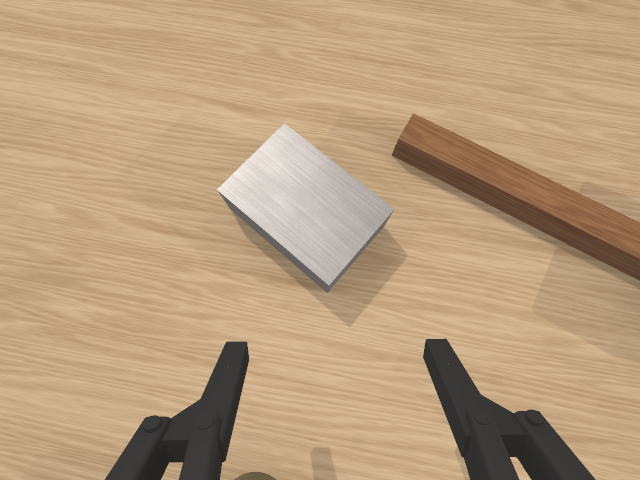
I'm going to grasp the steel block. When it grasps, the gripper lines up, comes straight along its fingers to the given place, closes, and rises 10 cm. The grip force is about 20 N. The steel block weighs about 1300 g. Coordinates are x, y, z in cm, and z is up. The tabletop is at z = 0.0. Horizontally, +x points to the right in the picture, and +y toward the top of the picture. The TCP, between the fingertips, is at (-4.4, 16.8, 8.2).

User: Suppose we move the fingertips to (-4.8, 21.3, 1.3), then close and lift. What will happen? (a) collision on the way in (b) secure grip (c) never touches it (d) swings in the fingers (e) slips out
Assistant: e

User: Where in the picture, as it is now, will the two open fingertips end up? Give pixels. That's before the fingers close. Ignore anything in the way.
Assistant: (268, 267) and (380, 266)

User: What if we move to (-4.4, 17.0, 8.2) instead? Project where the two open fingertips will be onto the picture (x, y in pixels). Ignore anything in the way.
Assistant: (248, 343) and (423, 341)

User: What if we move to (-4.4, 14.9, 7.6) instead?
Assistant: (248, 399) and (423, 396)

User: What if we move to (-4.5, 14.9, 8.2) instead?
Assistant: (242, 402) and (425, 399)
